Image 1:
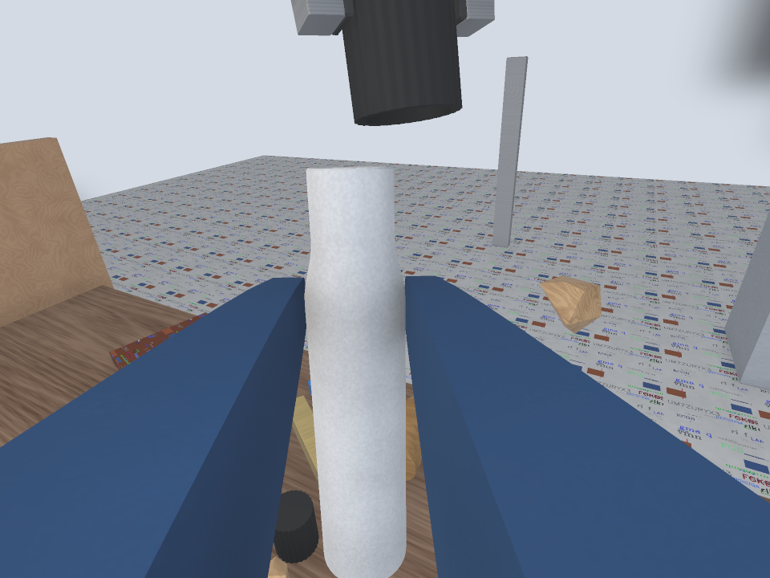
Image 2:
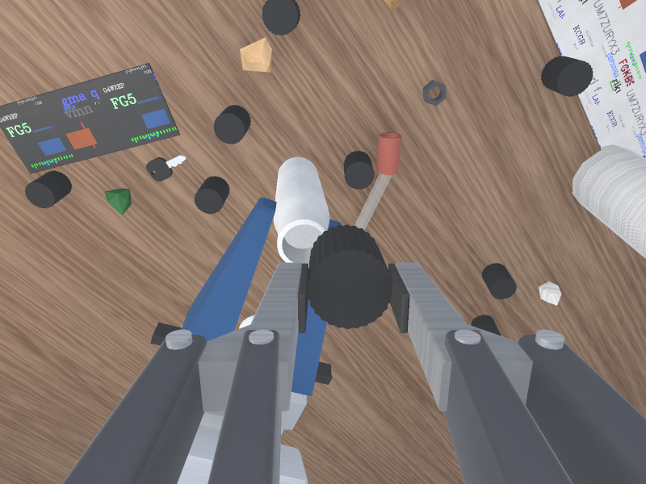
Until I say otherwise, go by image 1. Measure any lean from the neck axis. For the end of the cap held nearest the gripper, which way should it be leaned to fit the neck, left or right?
right
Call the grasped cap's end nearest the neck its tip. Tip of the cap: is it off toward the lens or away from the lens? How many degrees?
Toward the lens, 3°
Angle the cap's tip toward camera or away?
away
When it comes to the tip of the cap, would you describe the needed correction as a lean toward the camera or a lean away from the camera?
Away
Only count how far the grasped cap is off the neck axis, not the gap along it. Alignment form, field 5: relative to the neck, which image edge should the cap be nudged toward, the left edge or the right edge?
Left edge
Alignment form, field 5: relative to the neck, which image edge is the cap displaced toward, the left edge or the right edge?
Right edge
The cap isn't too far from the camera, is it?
Yes, it is.
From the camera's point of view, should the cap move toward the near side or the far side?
Toward the near side.
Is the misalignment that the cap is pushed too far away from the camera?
Yes
